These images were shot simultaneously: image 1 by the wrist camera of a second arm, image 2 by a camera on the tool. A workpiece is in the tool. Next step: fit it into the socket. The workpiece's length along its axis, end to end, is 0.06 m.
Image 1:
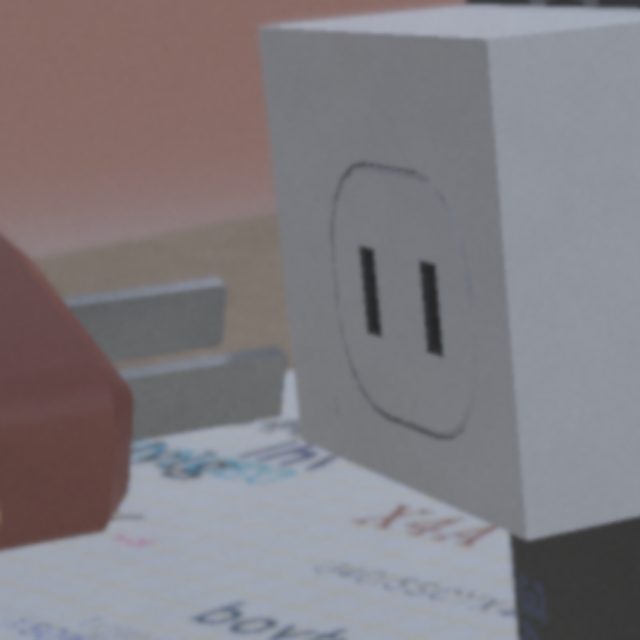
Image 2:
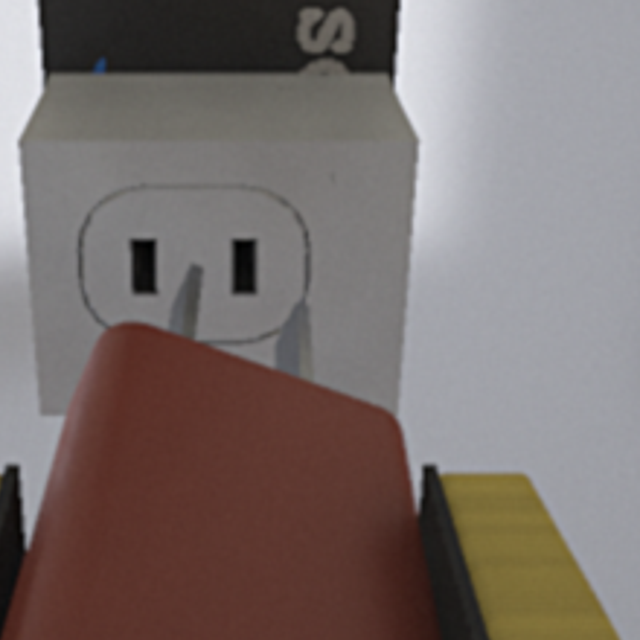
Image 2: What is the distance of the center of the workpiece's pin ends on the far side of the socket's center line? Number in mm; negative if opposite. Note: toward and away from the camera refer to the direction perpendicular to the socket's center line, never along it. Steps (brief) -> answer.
Image 2: leading end at (240, 304), socket at (194, 267)
Image 1: leading end at (252, 345), socket at (400, 299)
Let g be the gap along the axis, d the offset away from image 2's camera, and s the offset to the right in image 2
s ≈ 5.5 mm
In image 2 it looks 3.8 mm out along the axis: 0.54 g + 0.84 d - 0.04 s = 3.8
In image 1 it looks 13.5 mm out along the axis: 0.92 g - 0.08 d + 0.39 s = 13.5
Solving: g = 12.1 mm, d = -3.0 mm
Answer: -3.0
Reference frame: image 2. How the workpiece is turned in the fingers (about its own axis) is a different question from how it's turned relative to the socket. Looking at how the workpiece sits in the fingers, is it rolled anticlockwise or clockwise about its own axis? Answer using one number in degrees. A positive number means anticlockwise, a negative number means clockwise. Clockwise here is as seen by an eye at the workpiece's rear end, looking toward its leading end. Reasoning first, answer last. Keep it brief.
Across its leading end, its midline runs from (181, 282) to (298, 325)
Square in the fingers, that would run from (177, 302) to (303, 305)
So it's rolled about 22° clockwise
Answer: -22
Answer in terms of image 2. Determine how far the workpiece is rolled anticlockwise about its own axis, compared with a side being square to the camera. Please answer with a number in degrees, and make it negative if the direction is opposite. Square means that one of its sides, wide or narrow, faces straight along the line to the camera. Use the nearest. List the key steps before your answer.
Across its leading end, its midline runs from (181, 282) to (298, 325)
Square to the camera, that would run from (177, 300) to (303, 307)
So it's rolled about 20° clockwise
Answer: -20
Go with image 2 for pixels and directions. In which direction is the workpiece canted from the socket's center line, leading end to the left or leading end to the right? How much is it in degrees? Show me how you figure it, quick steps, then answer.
Leading end at (240, 304)
30 mm back along its center line: (229, 525)
If it were straight, that would be at (247, 519)
The difference has a component of 18.1 px to the left
At about 12.15 px/mm, that's 18.1 / 12.15 = 1.5 mm
Its rear end leans asin(1.5 / 30) = 3° that way, so its leading end points to the right
Answer: 3° right
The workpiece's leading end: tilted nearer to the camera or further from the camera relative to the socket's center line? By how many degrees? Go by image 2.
1° nearer
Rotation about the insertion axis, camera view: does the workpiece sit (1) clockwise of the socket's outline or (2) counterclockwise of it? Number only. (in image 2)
1
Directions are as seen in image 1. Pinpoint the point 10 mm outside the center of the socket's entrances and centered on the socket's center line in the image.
(295, 317)
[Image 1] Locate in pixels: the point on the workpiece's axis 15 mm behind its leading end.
(90, 370)
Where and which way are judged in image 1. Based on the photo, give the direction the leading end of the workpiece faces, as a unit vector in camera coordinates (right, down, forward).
[0.85, -0.17, 0.49]
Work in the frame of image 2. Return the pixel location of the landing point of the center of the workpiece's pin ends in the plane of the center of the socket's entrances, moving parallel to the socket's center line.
(238, 246)
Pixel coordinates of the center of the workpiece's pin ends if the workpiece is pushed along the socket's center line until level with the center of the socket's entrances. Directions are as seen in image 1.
(377, 324)
